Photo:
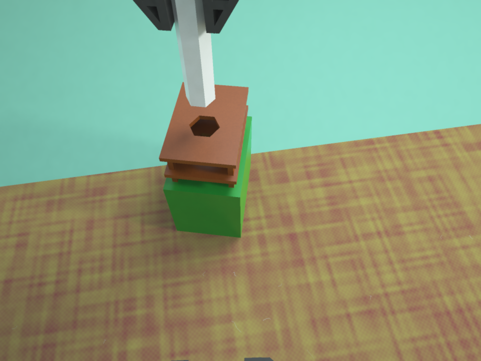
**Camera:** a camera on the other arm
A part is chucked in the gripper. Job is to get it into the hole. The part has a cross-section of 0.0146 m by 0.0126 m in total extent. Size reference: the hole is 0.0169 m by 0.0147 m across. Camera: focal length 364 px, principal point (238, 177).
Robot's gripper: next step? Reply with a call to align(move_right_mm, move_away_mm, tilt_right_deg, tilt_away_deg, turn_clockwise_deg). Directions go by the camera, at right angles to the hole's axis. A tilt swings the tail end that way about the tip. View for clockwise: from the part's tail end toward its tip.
align(0.0, 0.0, -1, 0, 0)
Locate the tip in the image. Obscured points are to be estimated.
(200, 97)
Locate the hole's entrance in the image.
(204, 126)
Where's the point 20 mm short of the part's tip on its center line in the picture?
(196, 64)
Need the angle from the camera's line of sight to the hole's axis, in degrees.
43
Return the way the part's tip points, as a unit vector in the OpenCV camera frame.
[0.00, 0.56, 0.83]
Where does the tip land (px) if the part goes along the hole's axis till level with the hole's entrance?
(204, 126)
